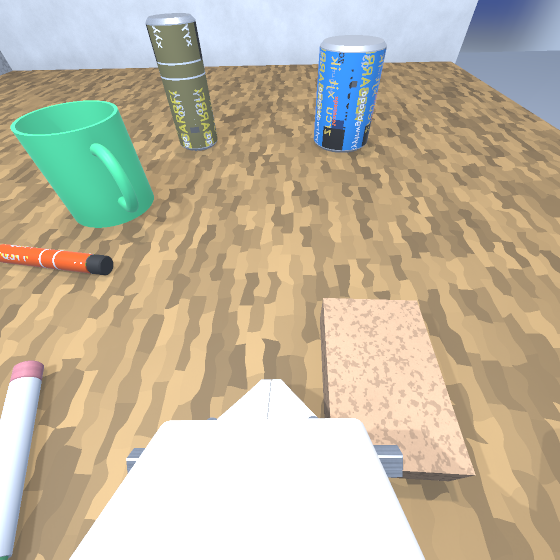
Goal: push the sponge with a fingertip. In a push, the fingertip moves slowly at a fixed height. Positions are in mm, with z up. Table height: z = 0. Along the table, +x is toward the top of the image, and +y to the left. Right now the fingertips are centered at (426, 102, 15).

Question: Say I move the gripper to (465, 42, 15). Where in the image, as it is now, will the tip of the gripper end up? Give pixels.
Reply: (365, 321)

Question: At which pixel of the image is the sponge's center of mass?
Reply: (377, 376)

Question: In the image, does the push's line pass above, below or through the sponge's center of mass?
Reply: Above it

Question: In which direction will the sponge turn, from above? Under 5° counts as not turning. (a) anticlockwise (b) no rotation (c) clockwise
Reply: c

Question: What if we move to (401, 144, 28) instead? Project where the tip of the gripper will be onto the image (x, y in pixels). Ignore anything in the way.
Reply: (180, 426)

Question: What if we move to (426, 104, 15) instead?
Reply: (267, 382)

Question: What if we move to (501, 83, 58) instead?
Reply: (300, 235)
